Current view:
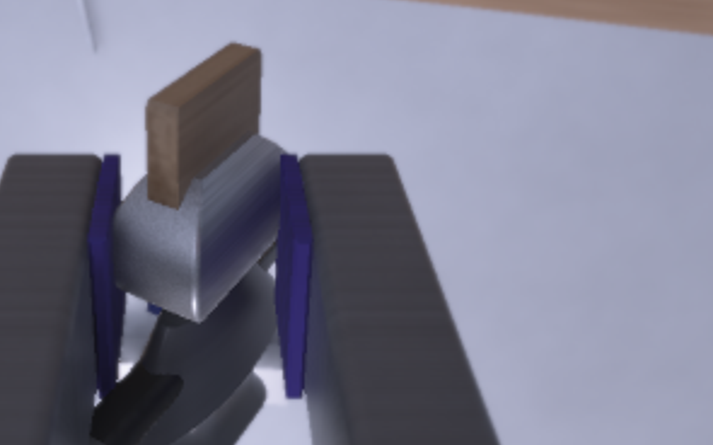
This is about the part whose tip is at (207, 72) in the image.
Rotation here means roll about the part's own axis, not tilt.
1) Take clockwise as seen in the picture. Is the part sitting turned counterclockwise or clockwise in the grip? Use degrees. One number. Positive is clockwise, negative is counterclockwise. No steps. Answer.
31
